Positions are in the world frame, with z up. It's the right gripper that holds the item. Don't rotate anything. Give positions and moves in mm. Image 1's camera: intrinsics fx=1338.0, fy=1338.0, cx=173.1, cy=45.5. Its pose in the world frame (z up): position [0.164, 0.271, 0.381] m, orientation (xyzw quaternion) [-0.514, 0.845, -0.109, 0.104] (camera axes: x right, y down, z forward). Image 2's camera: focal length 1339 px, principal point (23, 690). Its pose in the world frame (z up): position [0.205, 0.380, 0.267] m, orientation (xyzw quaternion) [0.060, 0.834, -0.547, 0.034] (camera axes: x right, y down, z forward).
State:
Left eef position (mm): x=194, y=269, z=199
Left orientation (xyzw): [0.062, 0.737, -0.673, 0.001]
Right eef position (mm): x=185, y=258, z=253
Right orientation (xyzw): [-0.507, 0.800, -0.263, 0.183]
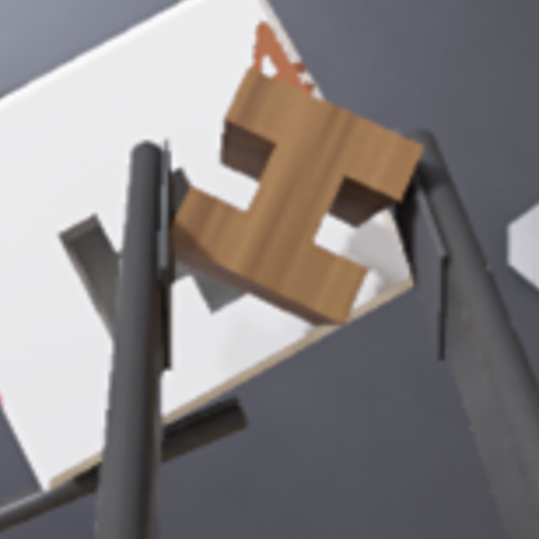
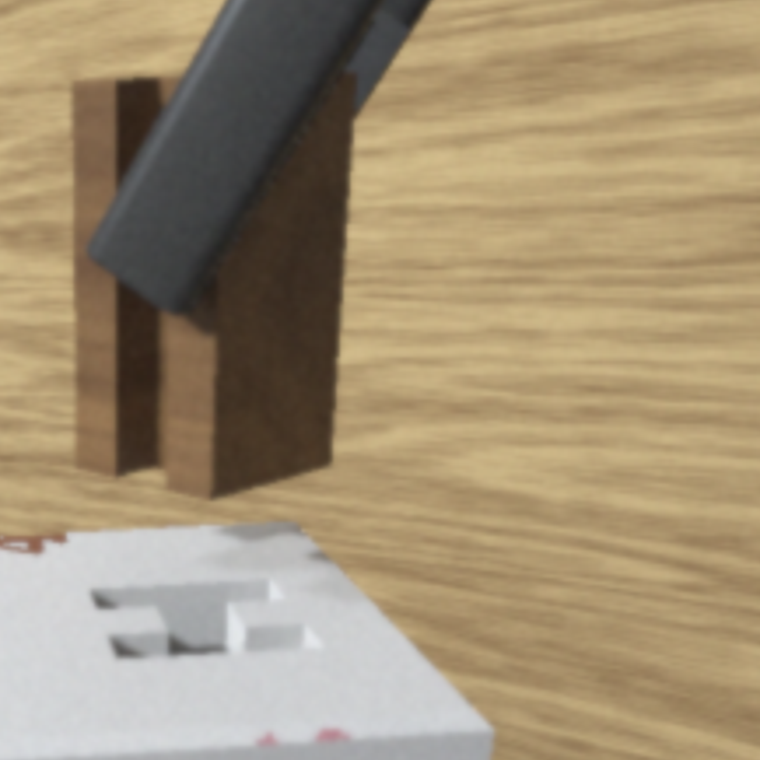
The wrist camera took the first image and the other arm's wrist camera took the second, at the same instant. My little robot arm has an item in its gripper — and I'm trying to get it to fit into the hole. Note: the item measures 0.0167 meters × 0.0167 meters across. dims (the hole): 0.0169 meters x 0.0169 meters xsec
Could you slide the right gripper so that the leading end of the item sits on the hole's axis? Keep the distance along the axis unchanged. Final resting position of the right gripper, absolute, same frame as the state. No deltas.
x=188, y=272, z=253
